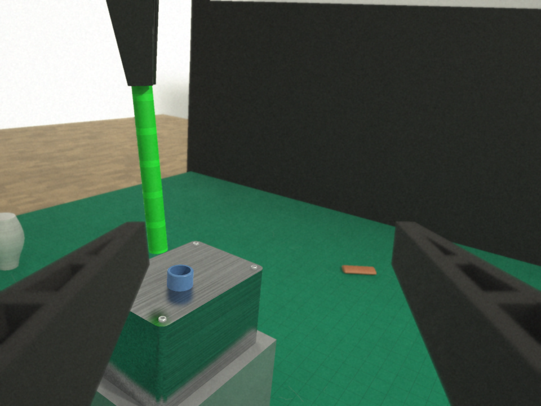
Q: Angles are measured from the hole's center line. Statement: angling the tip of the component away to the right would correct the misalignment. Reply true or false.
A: false
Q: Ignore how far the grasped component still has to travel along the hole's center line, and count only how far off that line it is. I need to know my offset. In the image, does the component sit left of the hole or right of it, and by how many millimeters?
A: Left of it, 12.6 mm
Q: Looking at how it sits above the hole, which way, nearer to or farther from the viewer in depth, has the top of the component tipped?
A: Away from the viewer
